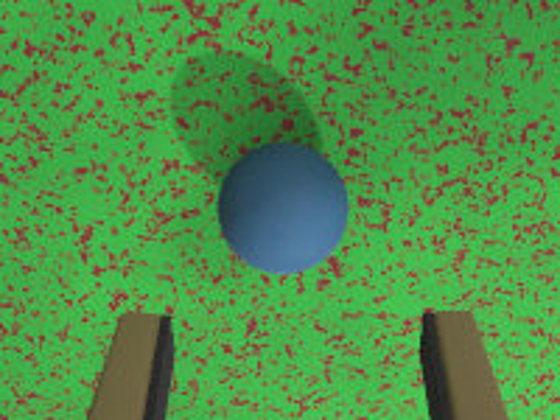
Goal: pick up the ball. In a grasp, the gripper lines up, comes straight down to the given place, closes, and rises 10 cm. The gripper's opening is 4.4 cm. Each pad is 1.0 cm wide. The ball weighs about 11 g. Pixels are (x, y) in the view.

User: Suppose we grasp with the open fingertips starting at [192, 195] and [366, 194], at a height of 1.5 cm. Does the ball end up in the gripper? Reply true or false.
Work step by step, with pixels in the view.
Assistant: Way in: clear.
The fingers overlap it by 1.8 cm from their tips.
Width at the pads: 3.2 cm
Once gripped, the pads press on it head-on.
Weight: about 11 g
Center of mass: [282, 208], 0.3 cm horizontally from the middle of where it's gripped
The pads can hold that.
Answer: true
